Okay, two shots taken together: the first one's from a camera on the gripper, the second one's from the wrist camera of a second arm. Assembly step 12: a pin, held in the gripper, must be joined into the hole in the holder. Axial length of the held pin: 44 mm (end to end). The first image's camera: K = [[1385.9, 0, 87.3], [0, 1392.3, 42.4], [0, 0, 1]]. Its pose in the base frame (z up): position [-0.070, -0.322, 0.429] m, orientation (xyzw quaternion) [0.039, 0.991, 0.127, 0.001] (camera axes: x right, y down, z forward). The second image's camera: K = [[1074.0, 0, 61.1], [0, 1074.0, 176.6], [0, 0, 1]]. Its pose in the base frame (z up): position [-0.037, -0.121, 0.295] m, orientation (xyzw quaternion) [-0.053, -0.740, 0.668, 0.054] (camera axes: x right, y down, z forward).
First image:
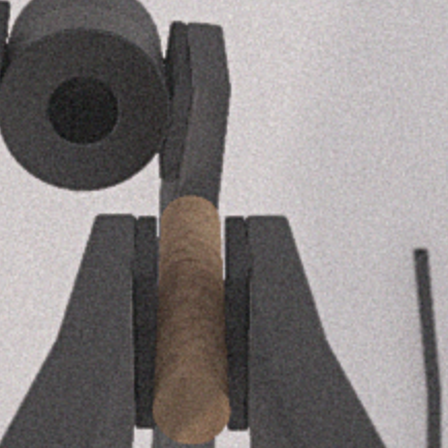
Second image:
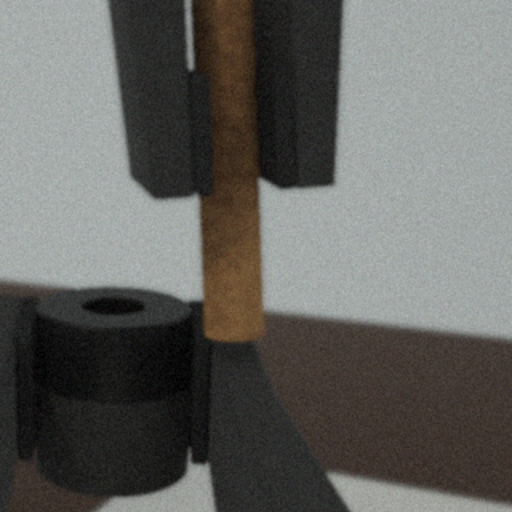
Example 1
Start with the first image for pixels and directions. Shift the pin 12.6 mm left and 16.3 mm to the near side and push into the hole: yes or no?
No. Swing the pin's tail end 4° right, pivoting on its tip. Then make that move, and slide it straight in.
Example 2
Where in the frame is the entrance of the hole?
(83, 112)
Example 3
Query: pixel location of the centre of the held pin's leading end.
(190, 223)
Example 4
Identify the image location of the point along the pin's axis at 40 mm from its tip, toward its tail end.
(191, 390)
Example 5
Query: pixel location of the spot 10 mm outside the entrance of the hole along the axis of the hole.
(82, 141)
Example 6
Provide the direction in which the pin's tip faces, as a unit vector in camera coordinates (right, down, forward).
[0.07, -0.31, 0.95]
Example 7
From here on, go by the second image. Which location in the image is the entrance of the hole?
(113, 305)
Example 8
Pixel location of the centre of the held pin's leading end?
(234, 332)
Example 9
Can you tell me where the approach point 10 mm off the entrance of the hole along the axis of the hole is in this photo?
(114, 237)
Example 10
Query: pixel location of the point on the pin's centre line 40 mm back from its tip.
(222, 22)
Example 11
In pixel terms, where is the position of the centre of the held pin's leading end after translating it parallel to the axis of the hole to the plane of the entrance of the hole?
(234, 335)
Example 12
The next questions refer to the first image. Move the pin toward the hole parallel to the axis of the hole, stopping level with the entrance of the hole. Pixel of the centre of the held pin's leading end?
(190, 221)
